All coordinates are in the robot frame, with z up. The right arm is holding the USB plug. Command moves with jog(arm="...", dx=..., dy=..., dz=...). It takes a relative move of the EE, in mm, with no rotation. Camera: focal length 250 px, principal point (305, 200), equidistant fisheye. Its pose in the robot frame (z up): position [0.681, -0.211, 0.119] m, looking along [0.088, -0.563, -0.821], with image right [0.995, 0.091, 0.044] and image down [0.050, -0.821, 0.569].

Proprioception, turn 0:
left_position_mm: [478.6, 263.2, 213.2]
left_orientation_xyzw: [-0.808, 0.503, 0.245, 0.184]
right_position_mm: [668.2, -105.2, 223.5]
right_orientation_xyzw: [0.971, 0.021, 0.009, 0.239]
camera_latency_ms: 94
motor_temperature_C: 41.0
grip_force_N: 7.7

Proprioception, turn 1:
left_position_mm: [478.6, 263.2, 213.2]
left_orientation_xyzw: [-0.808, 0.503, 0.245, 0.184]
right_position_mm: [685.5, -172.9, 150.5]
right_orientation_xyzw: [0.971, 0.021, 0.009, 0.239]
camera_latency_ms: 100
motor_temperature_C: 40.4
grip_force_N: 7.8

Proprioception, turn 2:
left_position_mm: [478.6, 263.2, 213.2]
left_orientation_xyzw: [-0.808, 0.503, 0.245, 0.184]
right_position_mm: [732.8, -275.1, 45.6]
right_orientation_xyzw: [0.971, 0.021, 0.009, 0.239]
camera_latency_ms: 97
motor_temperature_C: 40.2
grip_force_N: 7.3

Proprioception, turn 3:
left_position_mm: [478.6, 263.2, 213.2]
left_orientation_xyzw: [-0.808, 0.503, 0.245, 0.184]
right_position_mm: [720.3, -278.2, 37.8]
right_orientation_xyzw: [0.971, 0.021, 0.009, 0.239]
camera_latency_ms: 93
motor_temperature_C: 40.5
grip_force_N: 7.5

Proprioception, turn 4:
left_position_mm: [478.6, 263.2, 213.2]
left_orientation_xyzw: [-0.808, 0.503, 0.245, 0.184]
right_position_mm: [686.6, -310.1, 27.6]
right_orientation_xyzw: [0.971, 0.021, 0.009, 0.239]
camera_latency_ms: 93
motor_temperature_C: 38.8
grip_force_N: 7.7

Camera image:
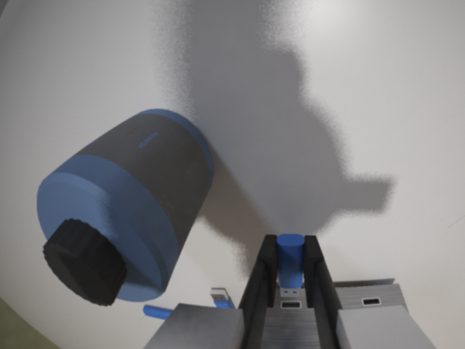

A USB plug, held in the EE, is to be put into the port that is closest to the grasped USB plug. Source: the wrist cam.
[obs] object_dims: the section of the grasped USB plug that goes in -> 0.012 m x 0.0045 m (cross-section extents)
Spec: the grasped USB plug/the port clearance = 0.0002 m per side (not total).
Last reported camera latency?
93 ms

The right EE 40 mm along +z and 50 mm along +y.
jog(arm="right", dx=0.0, dy=50.0, dz=40.0)
